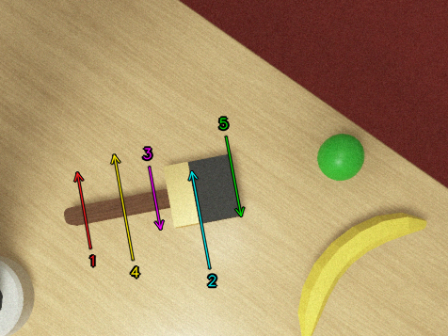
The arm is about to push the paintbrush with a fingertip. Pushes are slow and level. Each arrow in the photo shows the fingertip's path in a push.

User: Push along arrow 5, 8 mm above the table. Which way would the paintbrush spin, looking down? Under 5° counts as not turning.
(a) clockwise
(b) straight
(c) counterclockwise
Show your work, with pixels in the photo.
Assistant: The push goes from [226, 136] to [241, 215].
In the photo, it goes mostly down.
The center of mass is at [174, 197].
The push's line passes right of the center of mass.
Pushing down, right of the center of mass, turns it clockwise.
Answer: a
